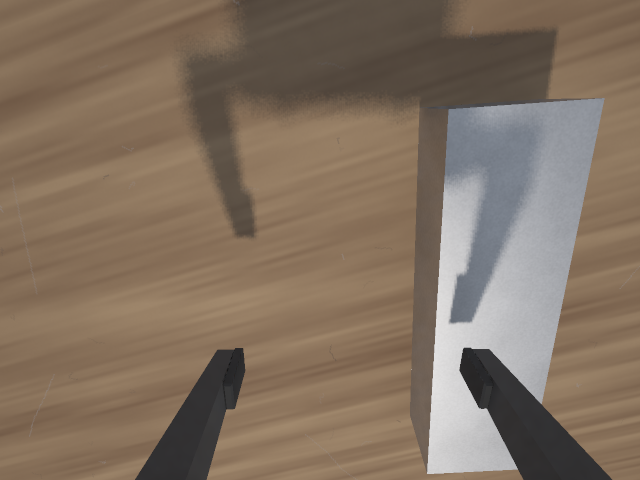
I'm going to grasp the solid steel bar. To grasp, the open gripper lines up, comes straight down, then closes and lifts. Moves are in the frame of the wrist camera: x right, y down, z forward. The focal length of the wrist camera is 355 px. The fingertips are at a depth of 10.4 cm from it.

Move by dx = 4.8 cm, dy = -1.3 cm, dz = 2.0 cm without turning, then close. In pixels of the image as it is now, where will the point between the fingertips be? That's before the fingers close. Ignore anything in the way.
(483, 301)

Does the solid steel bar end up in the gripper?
Yes.
